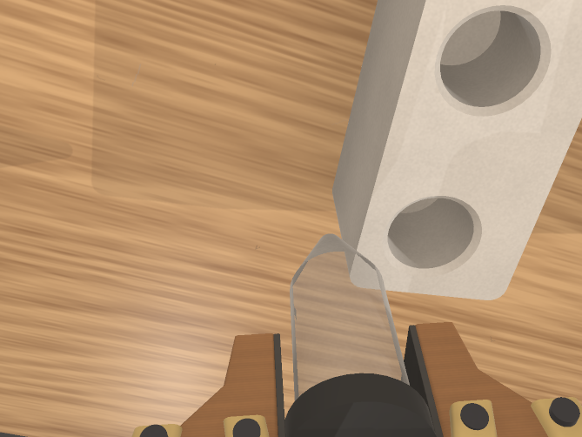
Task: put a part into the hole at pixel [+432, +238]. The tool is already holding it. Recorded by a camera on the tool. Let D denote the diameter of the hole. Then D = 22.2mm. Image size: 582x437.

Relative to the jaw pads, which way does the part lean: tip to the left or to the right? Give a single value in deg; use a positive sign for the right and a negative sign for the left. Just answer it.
1
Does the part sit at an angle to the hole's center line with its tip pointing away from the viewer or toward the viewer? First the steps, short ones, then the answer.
If it were straight, the part would be seen about 37° from end-on
It's seen about 34° from end-on
Its tail end leans 37 - 34 = 3° toward the viewer, so its tip points away from the viewer
Final answer: away
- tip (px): (329, 242)
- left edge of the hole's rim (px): (389, 249)
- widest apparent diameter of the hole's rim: 88 px
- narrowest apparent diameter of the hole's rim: 68 px
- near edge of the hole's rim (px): (423, 203)
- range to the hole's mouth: 16.8 cm
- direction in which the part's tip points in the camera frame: [-0.03, -0.47, 0.88]
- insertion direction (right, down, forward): [-0.05, -0.51, 0.86]
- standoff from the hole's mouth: 0.3 mm
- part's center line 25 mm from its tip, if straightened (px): (341, 310)
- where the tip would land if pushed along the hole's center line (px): (329, 241)
